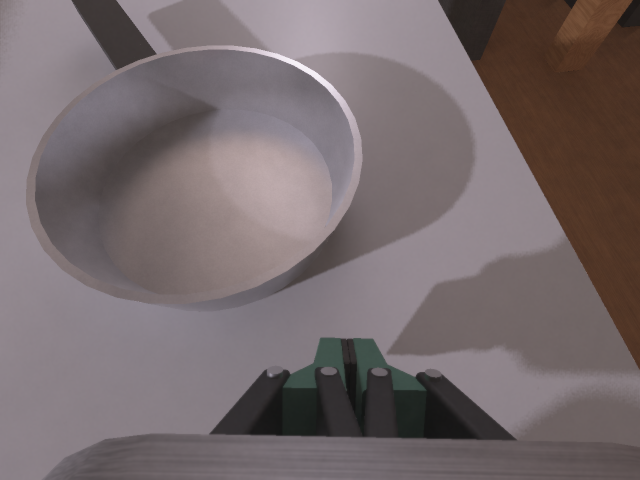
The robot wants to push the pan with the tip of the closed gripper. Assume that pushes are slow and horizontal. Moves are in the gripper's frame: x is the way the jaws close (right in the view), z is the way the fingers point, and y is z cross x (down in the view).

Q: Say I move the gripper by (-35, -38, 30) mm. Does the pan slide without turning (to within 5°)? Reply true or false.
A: true

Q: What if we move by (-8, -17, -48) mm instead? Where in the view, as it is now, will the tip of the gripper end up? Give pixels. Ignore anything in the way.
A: (328, 406)
